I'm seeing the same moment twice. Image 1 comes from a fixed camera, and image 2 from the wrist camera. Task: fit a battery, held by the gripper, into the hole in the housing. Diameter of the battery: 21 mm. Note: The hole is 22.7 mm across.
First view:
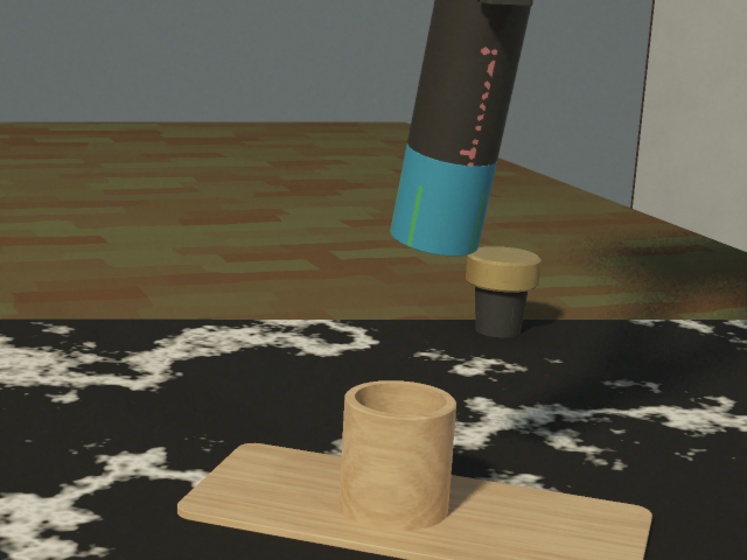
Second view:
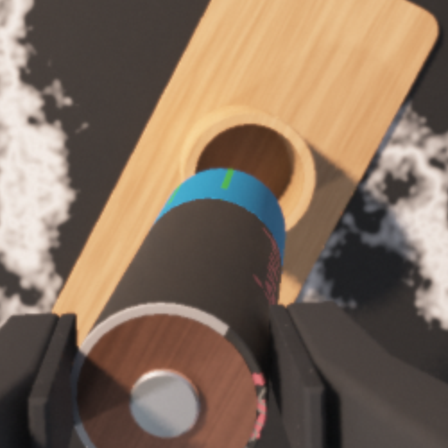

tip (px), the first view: (434, 239)
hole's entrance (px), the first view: (400, 398)
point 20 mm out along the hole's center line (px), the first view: (405, 320)
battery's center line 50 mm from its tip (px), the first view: (477, 30)
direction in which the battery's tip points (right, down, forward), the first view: [-0.17, 0.92, 0.36]
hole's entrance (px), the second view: (249, 178)
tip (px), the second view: (222, 229)
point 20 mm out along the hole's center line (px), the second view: (258, 191)
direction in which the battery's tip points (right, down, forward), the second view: [0.16, -0.21, 0.97]
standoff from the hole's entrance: 42.2 mm
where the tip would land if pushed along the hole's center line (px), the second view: (211, 196)
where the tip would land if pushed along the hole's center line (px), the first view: (422, 409)
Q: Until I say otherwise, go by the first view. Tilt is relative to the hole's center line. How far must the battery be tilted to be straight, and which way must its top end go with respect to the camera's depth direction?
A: 6.6 degrees, top end away from the camera
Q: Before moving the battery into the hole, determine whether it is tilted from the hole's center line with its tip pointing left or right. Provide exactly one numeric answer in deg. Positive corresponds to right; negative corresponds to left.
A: -7.1
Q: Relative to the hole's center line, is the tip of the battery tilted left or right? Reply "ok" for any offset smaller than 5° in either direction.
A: left
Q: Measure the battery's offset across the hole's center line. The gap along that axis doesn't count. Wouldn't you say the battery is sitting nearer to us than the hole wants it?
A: Yes
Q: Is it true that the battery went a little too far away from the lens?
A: No
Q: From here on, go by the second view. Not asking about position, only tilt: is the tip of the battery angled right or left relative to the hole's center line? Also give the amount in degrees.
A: right, 8.1°
